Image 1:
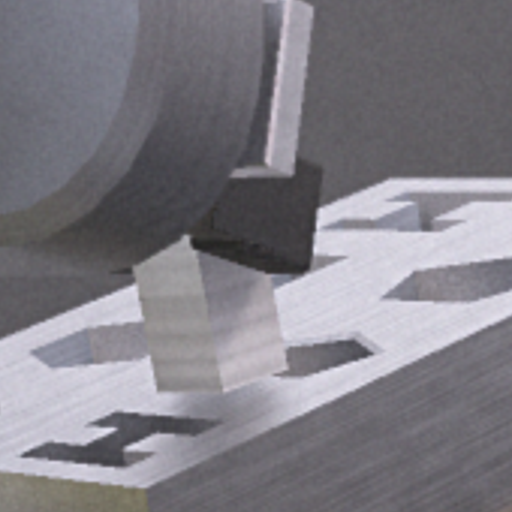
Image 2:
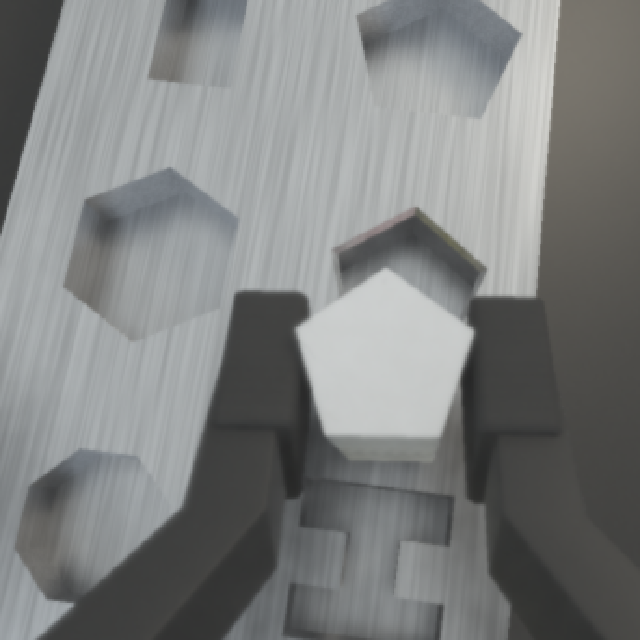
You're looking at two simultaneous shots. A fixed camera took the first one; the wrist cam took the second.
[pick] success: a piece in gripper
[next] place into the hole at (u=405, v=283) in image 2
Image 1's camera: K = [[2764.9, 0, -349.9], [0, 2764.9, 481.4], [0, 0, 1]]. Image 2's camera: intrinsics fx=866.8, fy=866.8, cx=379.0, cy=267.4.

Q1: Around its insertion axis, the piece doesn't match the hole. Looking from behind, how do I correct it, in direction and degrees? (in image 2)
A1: Clockwise by 6°

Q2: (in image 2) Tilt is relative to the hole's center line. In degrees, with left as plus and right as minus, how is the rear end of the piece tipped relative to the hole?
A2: +2°

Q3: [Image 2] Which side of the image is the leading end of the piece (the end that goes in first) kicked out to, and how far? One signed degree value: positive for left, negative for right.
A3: -2°

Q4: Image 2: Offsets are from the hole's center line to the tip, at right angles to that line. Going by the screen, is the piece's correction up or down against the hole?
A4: The correction is up on the screen.

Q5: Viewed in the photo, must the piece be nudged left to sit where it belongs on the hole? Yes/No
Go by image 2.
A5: No

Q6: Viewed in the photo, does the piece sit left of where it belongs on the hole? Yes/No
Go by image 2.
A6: Yes
